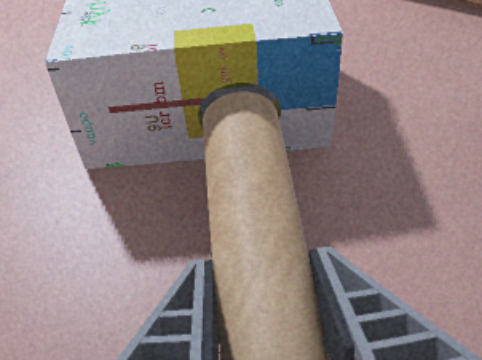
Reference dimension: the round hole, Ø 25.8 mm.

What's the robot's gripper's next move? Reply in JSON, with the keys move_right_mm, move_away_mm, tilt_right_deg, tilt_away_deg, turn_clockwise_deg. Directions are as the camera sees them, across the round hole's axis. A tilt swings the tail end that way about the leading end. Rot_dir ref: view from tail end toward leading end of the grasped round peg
{"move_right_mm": 0.0, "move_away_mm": 1.0, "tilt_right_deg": -1, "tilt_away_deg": 1, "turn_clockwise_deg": 0}
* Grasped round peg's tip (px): (240, 120)
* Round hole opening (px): (239, 114)
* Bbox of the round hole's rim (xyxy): [197, 82, 280, 143]
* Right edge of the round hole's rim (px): (280, 109)
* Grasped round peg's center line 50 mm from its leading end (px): (260, 263)
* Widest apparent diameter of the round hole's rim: 83 px
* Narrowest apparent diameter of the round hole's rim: 60 px
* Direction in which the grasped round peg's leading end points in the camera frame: [-0.08, -0.66, 0.75]
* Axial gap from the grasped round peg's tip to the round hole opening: 3.5 mm
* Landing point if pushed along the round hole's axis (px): (239, 112)
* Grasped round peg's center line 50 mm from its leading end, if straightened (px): (258, 265)
